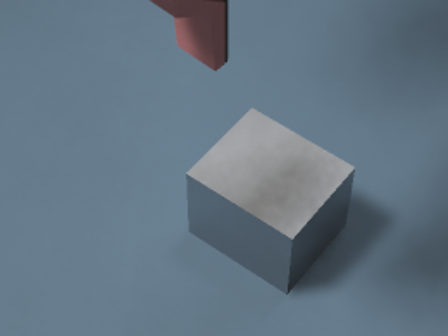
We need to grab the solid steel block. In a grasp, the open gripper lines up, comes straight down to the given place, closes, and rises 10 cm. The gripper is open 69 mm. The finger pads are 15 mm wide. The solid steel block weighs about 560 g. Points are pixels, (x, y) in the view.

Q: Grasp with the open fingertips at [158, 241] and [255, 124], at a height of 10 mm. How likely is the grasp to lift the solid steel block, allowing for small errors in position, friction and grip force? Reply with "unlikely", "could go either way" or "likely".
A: could go either way
